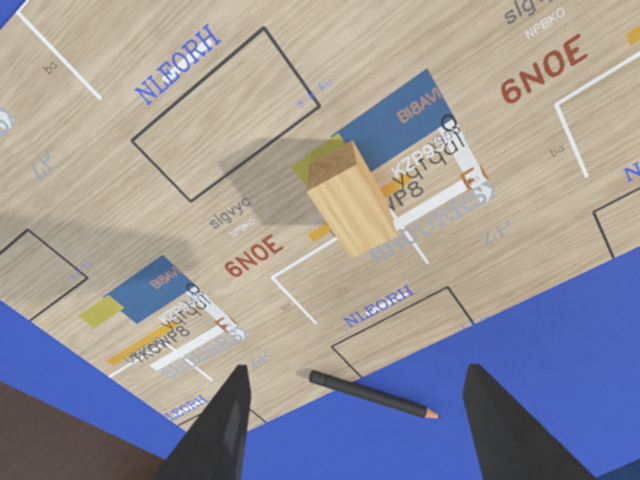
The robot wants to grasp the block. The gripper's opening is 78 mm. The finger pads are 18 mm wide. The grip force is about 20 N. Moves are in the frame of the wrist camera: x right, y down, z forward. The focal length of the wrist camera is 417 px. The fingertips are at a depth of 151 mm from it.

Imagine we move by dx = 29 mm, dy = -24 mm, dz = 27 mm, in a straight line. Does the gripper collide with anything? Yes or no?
No

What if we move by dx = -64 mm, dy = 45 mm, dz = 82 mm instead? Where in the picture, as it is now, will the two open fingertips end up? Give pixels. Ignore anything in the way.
(159, 411) and (298, 410)

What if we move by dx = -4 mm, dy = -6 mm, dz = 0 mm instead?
(237, 363) and (453, 362)

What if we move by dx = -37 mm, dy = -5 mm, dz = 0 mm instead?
(148, 365) and (363, 364)

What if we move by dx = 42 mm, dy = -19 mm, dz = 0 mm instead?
(366, 328) and (583, 326)
